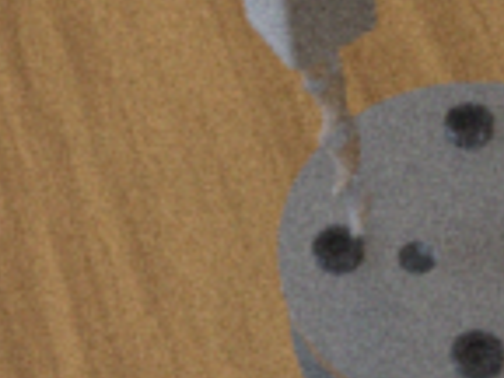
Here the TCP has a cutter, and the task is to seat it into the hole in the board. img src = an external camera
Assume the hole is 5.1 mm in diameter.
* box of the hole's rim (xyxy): [397, 240, 438, 274]
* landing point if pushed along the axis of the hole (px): [365, 261]
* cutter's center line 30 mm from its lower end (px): [326, 90]
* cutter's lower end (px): [361, 220]
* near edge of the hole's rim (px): [419, 274]
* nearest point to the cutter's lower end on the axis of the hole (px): [415, 216]
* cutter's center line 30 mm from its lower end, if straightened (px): [344, 71]

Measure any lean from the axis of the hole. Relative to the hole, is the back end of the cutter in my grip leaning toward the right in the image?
No

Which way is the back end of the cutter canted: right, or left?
It's canted left.
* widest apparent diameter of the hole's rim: 40 px
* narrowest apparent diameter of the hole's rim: 34 px

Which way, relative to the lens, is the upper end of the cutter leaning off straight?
Toward the lens

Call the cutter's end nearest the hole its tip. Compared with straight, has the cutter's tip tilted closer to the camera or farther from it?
Farther from the camera.
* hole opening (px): [417, 257]
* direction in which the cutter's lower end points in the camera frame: [0.15, 0.50, 0.85]
